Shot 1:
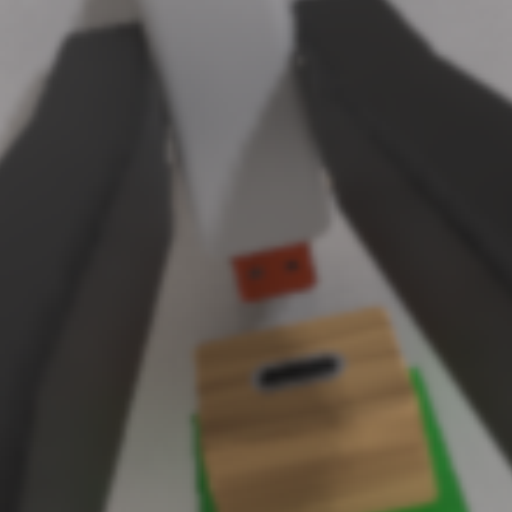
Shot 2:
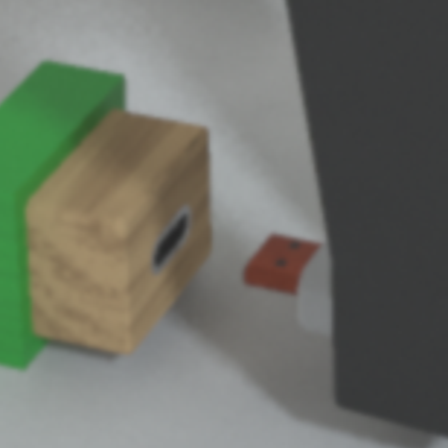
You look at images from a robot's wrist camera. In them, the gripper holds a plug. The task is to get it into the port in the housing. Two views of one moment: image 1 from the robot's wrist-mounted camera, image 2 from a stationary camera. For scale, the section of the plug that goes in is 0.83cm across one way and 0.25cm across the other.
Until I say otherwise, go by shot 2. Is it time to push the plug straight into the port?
Yes. It's lined up and straight, so push it straight in.
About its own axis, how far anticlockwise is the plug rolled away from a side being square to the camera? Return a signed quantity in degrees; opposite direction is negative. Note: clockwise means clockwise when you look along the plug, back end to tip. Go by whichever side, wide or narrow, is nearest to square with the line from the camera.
34
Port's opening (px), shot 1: (298, 371)
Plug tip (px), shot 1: (279, 290)
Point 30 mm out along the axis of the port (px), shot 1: (236, 109)
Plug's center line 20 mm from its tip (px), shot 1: (238, 113)
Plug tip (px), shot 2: (257, 258)
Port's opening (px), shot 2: (170, 239)
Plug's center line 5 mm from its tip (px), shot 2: (303, 268)
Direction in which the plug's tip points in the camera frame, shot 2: [-0.91, -0.19, 0.38]
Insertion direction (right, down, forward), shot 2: [-0.91, -0.18, 0.37]
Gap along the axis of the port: 9.5 mm
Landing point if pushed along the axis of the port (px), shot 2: (170, 240)
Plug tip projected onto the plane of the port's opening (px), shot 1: (298, 371)
